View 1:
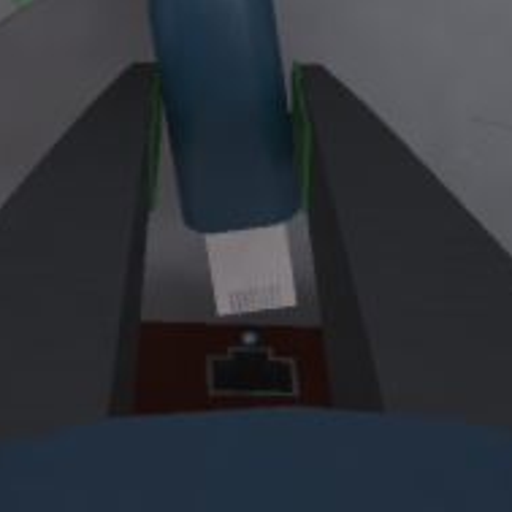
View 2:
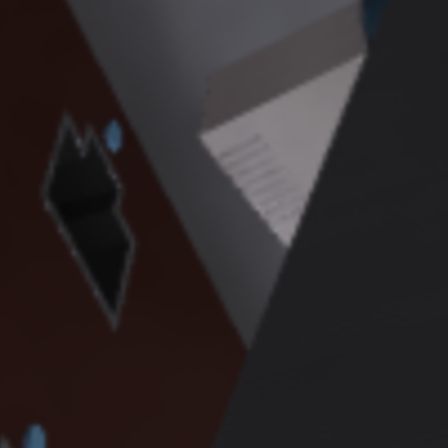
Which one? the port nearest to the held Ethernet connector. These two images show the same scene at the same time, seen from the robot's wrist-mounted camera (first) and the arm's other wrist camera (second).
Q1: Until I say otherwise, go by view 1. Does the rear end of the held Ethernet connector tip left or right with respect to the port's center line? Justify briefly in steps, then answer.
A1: Tip at (256,298)
30 mm back along its center line: (227,114)
If it were straight, that would be at (269,114)
The difference has a component of 41.7 px left
At about 6.97 px/mm, that's 41.7 / 6.97 = 6.0 mm
Its rear end leans asin(6.0 / 30) = 12° that way, so its tip points right
=> Left

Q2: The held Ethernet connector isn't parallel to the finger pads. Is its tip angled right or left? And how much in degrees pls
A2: Right, 9°

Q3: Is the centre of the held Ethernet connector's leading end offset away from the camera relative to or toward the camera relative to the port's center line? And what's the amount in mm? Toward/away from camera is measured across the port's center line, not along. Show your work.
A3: View 1: tip at (256,298), port at (252,375)
View 2: tip at (245,161), port at (89,219)
Let g be the gap along the axis, d the offset away from view 1's camera, and s the offset to the right in view 1
s ≈ -0.1 mm
In view 1 it looks 10.6 mm out along the axis: 0.79 g + 0.61 d = 10.6
In view 2 it looks -1.1 mm across the axis (down is positive): -0.56 d + 0.83 s = -1.1
Solving: g = 12.0 mm, d = 1.8 mm
=> Away, 1.8 mm

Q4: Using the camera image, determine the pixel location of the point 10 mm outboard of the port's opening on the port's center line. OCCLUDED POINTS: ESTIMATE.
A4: (256,317)

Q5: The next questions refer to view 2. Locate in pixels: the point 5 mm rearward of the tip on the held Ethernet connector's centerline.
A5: (303,132)

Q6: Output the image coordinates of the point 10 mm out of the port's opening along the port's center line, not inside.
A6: (216,185)

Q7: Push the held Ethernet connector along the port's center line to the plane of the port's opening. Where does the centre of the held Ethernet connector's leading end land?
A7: (94,201)

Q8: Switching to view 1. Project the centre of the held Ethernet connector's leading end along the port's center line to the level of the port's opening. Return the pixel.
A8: (251,367)

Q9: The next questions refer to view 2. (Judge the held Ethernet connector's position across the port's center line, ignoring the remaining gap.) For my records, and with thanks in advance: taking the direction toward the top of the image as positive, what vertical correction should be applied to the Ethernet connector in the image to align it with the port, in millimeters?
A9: -1.1 mm

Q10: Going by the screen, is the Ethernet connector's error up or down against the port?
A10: The error is up on the screen.
